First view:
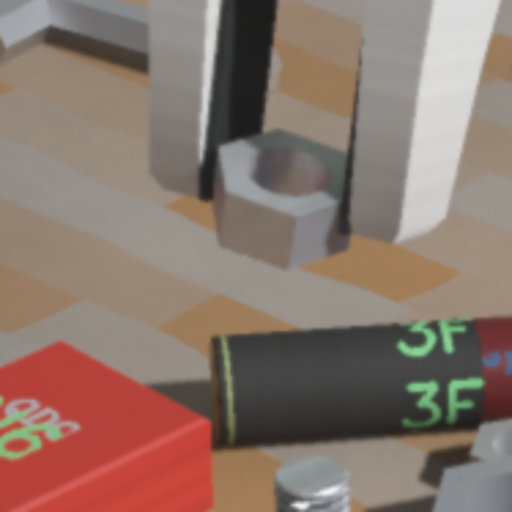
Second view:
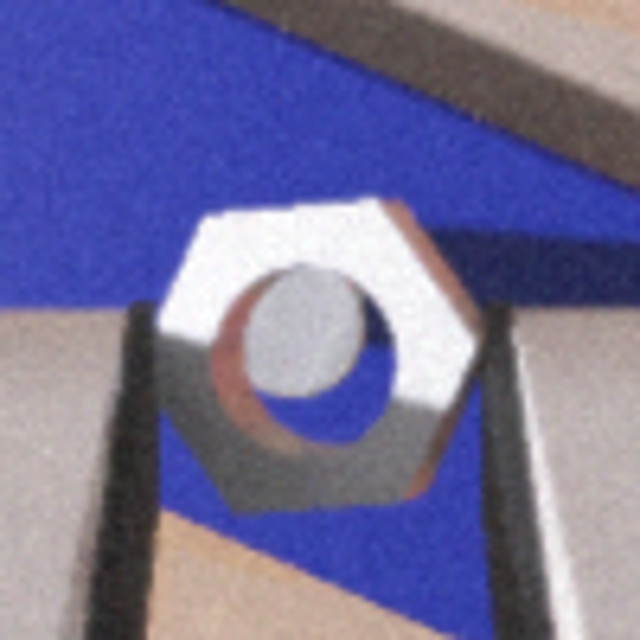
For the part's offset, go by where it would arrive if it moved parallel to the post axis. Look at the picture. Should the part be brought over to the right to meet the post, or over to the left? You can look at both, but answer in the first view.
right
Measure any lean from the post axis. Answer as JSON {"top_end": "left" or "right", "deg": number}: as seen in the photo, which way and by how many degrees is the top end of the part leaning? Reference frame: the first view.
{"top_end": "right", "deg": 8}
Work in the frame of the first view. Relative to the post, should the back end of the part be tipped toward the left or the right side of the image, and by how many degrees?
Toward the left side, 8 degrees
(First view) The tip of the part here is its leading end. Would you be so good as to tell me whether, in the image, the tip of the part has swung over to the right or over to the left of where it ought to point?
It has swung 8° over to the left.
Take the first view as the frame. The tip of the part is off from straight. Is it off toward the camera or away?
away
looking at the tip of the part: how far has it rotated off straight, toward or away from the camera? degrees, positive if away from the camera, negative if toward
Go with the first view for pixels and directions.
+8°
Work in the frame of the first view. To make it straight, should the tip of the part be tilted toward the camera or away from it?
The tip should be tilted 8° toward the camera.
